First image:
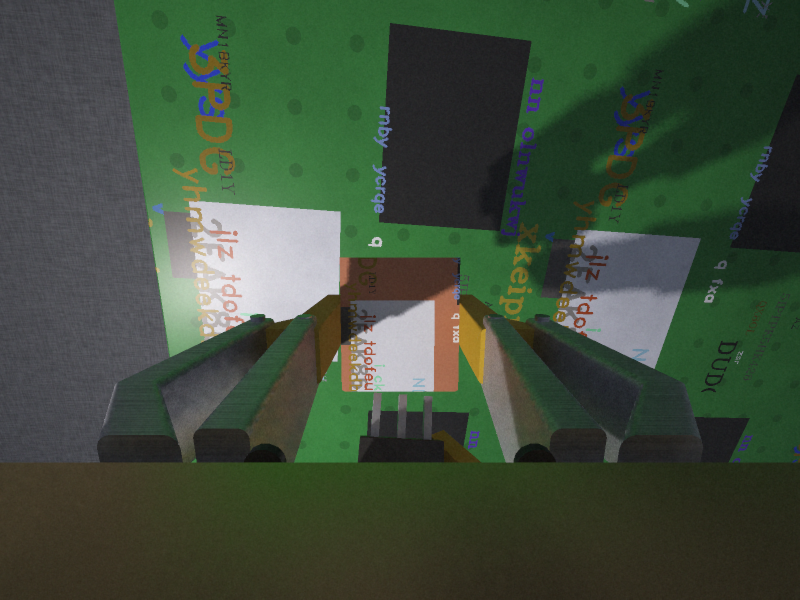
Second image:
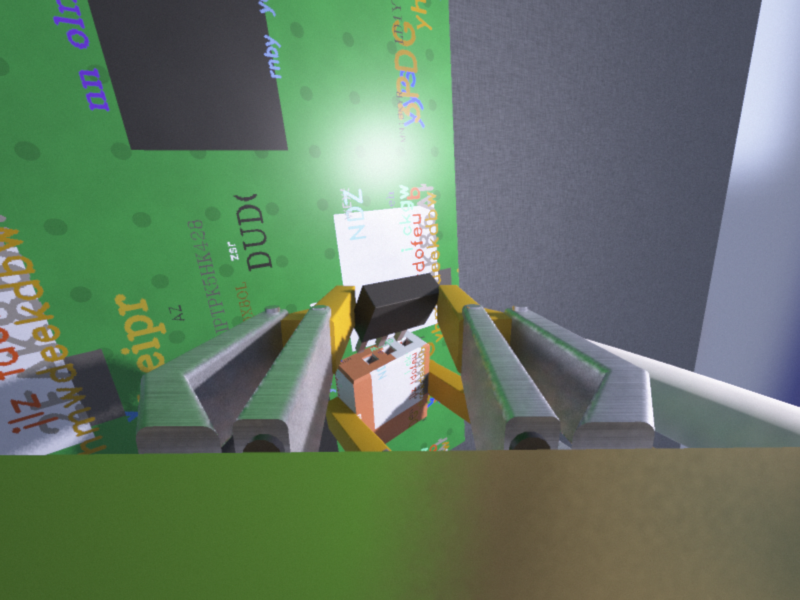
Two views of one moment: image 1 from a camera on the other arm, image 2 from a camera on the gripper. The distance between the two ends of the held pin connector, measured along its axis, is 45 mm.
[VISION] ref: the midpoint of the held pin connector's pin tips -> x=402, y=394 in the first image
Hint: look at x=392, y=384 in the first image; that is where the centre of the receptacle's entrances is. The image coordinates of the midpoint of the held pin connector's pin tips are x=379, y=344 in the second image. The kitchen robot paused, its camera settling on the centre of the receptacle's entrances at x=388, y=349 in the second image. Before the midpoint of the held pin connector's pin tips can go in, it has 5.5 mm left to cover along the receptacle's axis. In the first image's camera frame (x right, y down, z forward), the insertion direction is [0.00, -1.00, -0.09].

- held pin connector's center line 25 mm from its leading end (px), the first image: x=400, y=452
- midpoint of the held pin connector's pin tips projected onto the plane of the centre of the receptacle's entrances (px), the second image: x=379, y=352
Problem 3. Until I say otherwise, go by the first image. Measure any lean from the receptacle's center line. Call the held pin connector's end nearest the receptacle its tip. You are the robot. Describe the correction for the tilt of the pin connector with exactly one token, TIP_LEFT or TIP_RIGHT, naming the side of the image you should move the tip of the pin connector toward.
TIP_LEFT
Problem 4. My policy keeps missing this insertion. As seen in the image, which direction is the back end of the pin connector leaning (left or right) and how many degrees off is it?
Left, 3 degrees
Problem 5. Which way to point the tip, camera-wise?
Toward the camera.
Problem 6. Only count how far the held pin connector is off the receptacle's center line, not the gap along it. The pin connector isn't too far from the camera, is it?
Yes, it is.
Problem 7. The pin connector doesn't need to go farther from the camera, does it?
No, it doesn't.
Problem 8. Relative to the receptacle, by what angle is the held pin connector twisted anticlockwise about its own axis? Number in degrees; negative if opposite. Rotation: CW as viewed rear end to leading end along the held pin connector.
-6
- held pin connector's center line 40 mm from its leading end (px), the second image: x=401, y=296
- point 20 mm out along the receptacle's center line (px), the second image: x=387, y=319
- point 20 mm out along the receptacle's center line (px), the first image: x=392, y=425
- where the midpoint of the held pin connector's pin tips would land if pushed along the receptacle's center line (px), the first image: x=403, y=383
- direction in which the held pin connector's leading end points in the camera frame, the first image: [0.05, -0.94, 0.34]
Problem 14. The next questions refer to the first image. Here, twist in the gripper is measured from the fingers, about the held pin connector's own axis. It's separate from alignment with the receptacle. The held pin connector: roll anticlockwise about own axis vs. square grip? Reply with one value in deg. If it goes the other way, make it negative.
29
